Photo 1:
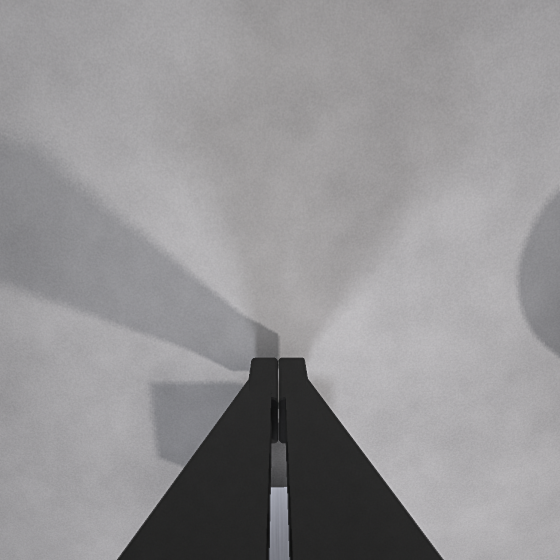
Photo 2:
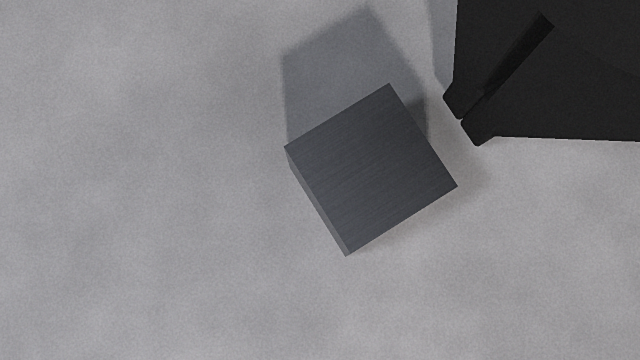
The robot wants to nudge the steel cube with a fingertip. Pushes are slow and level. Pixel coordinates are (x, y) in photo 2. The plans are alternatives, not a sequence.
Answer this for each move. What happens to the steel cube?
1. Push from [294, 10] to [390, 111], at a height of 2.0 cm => It slides, and turns clockwise by about 25° (seen from above).
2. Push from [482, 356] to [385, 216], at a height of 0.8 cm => It slides along with almost no turn.
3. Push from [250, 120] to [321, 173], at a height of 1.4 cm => It slides, and turns counterclockwise by about 15° (seen from above).
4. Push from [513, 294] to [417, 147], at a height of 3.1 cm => It slides, and turns counterclockwise by about 40° (seen from above).
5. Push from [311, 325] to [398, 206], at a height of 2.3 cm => It slides, and turns counterclockwise by about 35° (seen from above).
